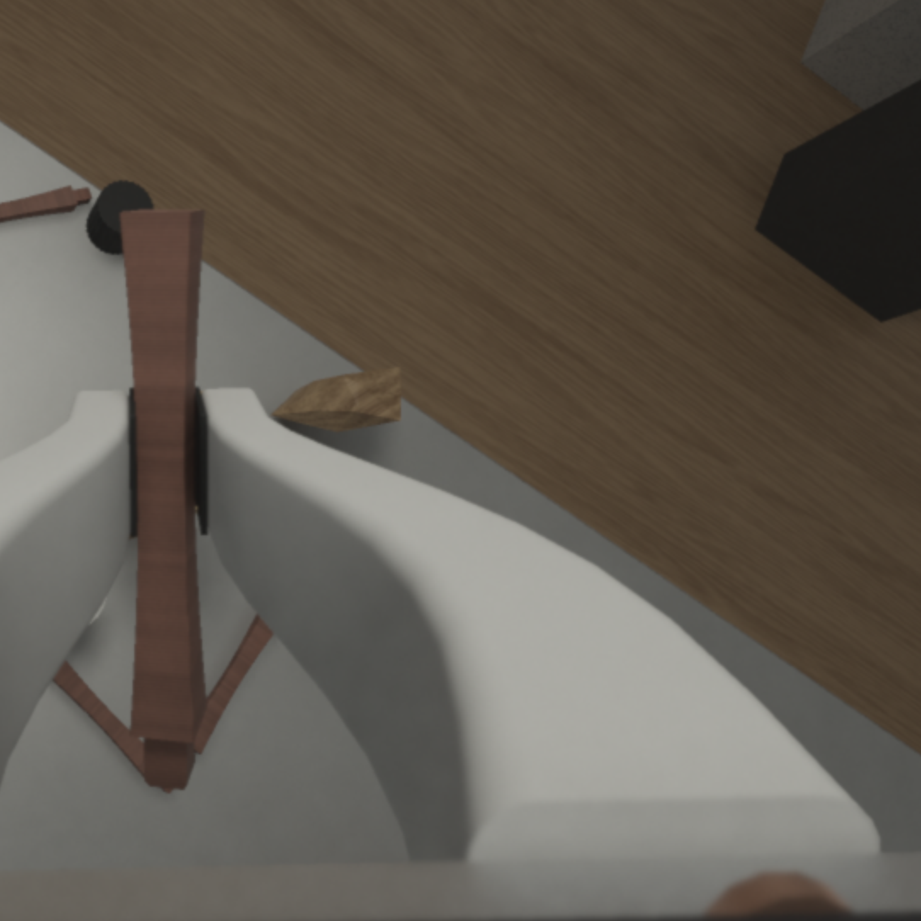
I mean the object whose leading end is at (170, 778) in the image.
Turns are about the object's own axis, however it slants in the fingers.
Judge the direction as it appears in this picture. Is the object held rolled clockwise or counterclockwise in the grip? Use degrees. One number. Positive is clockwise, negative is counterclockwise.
13.5

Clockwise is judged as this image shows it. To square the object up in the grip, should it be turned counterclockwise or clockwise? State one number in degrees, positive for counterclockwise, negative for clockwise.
13.5

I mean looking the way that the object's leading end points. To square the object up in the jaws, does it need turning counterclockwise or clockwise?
counterclockwise
